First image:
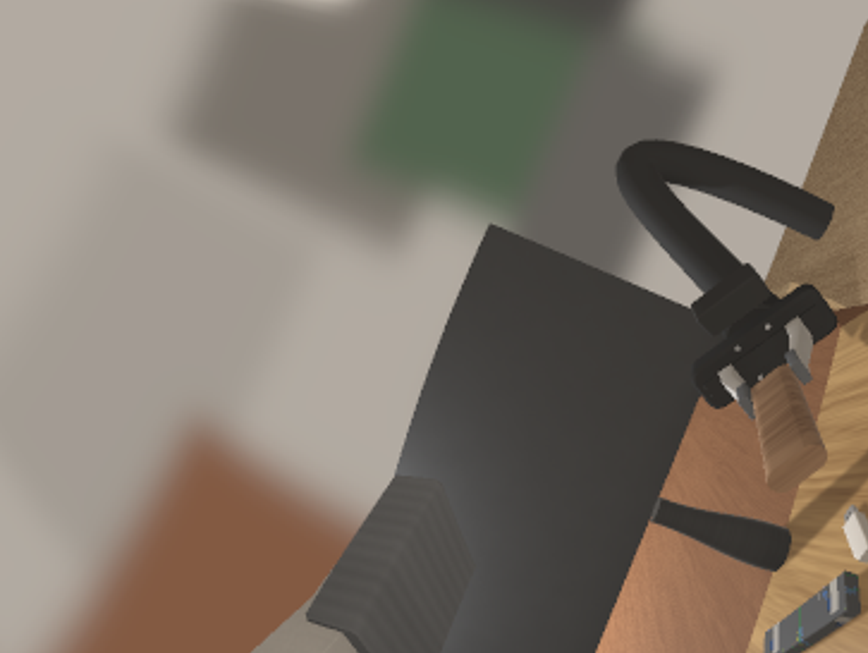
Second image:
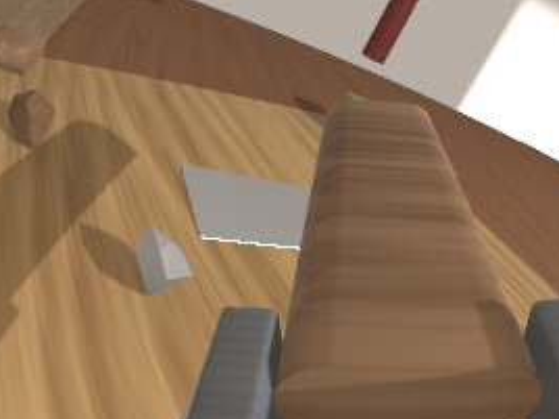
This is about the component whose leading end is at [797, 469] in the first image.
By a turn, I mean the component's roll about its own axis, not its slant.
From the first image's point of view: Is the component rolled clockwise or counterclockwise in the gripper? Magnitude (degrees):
5° counterclockwise
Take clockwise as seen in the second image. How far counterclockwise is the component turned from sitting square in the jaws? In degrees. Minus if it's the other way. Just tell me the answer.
-5
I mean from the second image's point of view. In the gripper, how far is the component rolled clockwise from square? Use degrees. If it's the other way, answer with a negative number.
5
